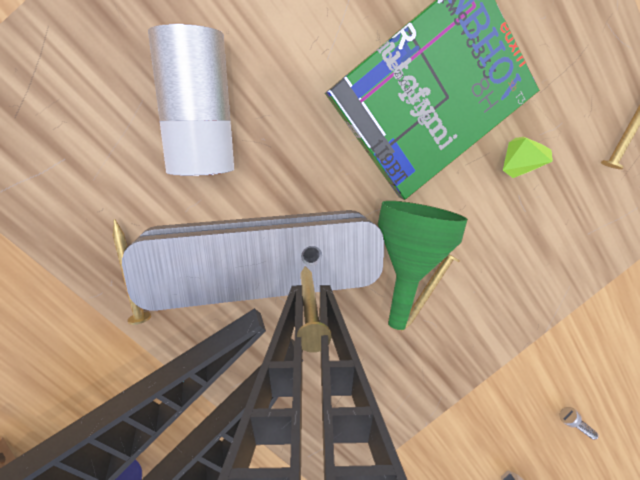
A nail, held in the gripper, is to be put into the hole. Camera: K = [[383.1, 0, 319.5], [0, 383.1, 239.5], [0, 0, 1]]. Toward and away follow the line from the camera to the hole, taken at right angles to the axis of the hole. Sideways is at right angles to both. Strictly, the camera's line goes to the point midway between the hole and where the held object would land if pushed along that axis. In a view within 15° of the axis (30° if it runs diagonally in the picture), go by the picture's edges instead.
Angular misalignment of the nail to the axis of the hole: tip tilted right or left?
right
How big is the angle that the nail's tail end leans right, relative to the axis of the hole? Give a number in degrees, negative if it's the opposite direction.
-6
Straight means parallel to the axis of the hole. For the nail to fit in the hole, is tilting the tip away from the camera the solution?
Yes
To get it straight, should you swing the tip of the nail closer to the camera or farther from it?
farther
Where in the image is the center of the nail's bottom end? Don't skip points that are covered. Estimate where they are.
(305, 266)
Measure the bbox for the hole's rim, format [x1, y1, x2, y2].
[303, 248, 319, 263]
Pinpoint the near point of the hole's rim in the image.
(308, 248)
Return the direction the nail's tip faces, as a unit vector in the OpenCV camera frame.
[-0.09, -0.37, 0.92]
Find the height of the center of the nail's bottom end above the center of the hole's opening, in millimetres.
8.0
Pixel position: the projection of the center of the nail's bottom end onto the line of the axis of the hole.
(314, 262)
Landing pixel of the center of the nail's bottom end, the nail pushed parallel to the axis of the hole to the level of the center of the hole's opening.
(302, 259)
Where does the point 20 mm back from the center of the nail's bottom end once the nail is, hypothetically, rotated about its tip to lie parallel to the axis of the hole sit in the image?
(313, 286)
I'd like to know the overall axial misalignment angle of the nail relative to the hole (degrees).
7
